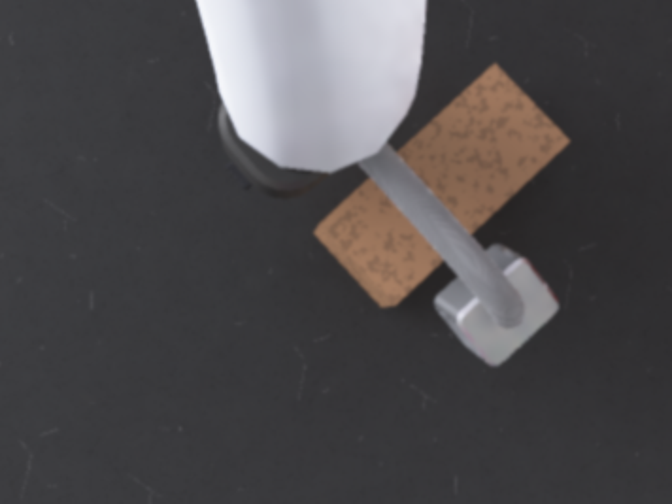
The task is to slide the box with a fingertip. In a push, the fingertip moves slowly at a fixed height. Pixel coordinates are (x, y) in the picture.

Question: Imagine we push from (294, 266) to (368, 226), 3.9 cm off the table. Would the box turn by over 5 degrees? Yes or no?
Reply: No
